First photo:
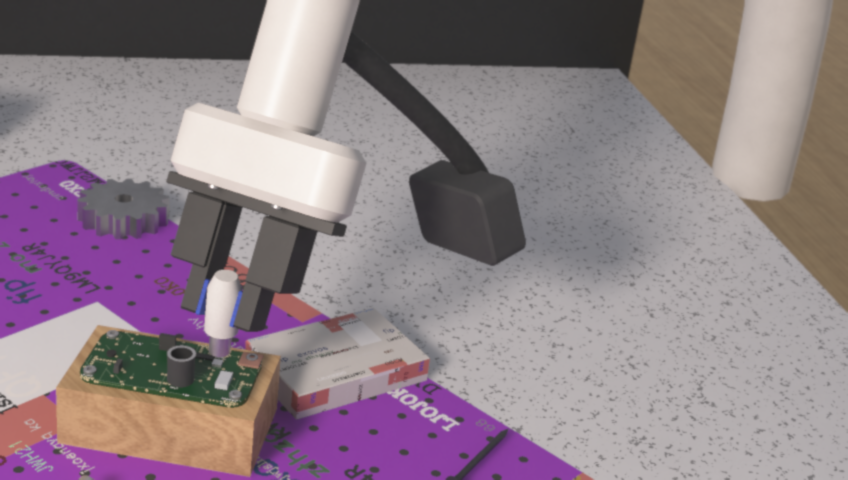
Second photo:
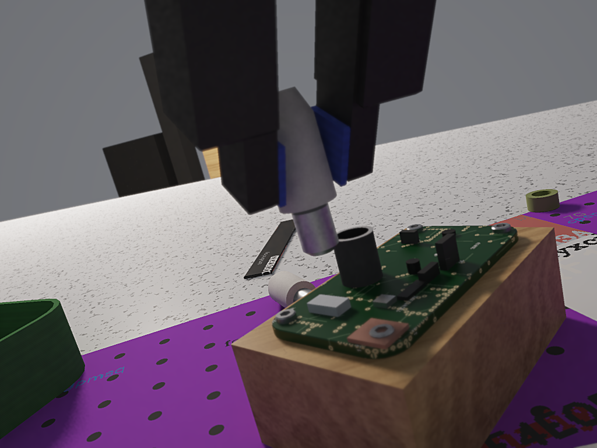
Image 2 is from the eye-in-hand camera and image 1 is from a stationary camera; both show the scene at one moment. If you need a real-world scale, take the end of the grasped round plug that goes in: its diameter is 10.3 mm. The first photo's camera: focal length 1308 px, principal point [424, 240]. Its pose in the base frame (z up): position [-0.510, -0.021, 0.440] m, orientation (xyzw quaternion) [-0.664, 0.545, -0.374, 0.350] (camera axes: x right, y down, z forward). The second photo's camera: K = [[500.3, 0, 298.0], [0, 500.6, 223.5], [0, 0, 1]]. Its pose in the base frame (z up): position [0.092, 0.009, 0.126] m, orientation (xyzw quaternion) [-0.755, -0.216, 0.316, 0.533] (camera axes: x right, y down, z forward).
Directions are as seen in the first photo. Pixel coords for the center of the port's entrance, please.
[181, 353]
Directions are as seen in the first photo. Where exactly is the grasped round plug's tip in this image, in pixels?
[219, 353]
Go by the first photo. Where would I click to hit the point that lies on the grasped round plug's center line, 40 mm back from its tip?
[225, 282]
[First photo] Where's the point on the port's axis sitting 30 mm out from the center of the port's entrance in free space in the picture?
[183, 299]
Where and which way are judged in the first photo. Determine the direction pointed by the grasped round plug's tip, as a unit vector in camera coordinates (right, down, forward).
[-0.15, 0.86, 0.49]
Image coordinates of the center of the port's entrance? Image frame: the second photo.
[351, 233]
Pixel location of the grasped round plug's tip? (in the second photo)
[322, 250]
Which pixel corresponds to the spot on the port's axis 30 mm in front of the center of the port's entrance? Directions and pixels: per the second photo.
[328, 136]
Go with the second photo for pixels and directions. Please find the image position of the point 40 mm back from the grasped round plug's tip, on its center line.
[279, 107]
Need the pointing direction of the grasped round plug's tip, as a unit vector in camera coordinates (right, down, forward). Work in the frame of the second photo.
[0.28, 0.93, 0.25]
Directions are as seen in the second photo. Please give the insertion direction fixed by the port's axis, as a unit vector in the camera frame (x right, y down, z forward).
[0.25, 0.94, 0.23]
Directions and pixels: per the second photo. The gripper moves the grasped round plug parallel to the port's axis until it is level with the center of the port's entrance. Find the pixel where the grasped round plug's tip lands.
[323, 255]
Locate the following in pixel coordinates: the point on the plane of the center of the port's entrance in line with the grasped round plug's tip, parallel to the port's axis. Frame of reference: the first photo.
[219, 355]
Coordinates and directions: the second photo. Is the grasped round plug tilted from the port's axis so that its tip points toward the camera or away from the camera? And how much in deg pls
Away, 1 deg
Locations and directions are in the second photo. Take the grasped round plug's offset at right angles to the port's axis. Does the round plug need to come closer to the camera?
No.
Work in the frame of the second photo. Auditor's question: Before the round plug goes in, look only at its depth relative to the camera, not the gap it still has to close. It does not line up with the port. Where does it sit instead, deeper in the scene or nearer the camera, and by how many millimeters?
Nearer the camera, 15 mm
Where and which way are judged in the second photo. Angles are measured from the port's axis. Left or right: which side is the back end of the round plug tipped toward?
Left
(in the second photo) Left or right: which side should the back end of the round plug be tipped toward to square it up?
Right
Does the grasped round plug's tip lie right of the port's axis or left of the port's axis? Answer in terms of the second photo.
Left
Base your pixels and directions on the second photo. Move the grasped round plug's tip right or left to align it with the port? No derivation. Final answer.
Right
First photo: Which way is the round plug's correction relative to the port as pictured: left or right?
Left
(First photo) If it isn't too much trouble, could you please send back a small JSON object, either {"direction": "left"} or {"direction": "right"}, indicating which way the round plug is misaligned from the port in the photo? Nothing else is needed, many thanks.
{"direction": "right"}
